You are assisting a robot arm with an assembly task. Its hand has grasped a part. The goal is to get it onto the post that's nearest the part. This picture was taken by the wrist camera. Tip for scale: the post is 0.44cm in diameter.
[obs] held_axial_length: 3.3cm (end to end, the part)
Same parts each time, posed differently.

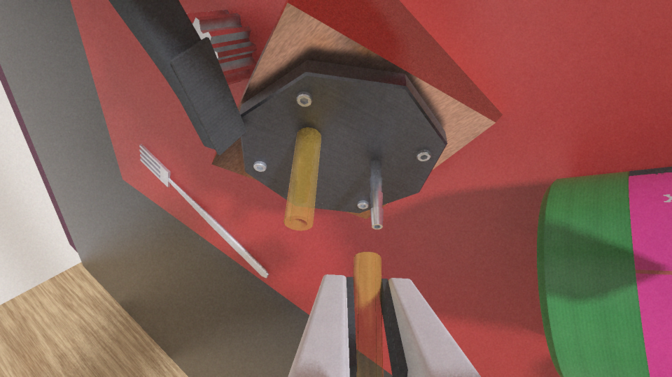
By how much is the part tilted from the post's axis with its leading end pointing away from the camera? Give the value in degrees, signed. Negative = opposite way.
0
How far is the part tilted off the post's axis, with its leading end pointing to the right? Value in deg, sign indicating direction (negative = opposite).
1
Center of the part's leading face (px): (367, 257)

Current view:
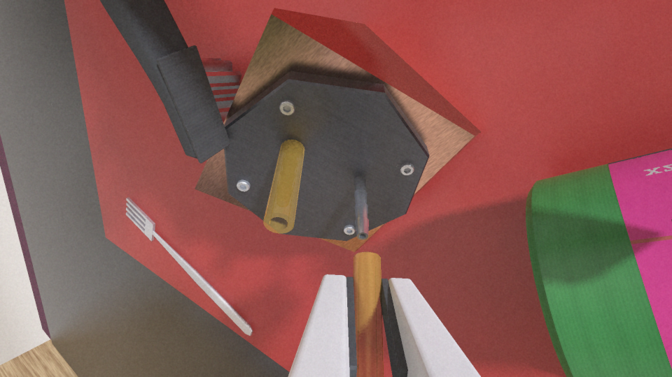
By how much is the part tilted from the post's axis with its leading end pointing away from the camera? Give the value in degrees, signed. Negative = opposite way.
-14
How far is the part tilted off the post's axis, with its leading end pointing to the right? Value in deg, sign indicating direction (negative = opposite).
3
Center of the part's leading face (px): (367, 256)

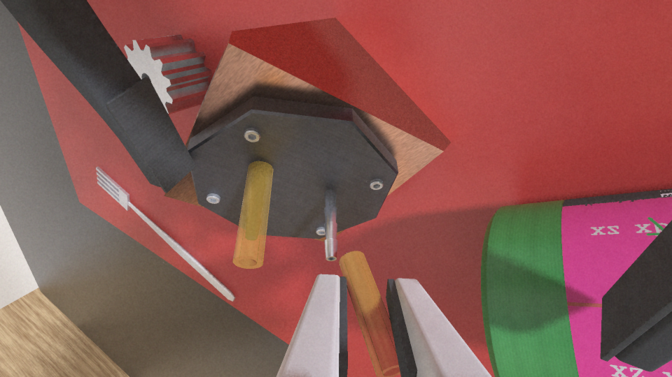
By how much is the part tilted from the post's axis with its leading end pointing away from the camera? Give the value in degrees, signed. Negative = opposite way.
8
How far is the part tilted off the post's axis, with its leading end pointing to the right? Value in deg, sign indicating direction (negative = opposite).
-14
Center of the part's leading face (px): (351, 258)

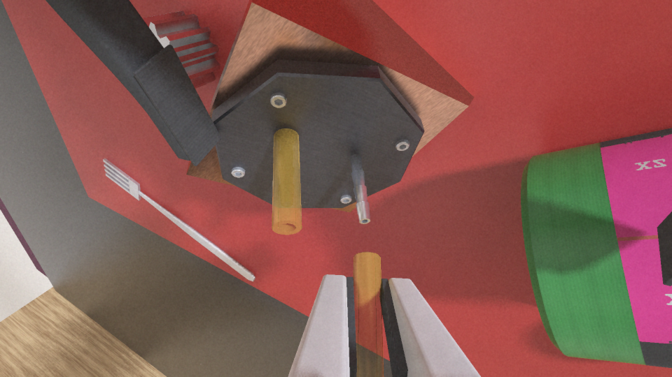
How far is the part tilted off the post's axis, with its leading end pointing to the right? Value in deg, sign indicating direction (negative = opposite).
7
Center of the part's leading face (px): (367, 256)

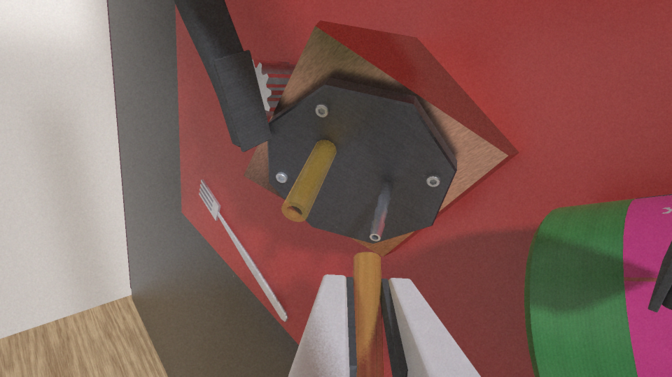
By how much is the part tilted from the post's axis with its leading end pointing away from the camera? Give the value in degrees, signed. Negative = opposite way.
-14
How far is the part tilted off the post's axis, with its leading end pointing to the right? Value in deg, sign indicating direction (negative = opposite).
-13
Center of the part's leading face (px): (367, 256)

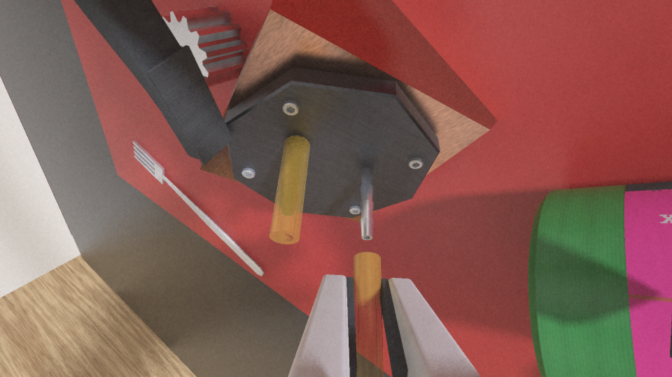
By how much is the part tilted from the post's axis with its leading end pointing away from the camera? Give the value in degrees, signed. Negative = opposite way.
0
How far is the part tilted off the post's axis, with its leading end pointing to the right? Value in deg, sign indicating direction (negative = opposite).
0
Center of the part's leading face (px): (367, 256)

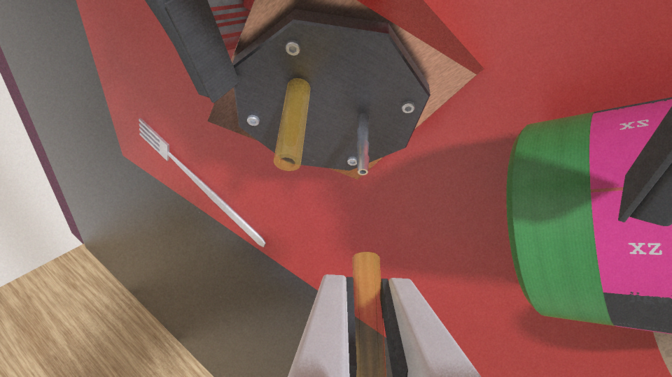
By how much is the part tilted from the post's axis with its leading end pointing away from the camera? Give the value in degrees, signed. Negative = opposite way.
1
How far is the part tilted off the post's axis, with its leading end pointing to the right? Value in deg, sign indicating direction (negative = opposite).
-2
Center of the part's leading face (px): (365, 256)
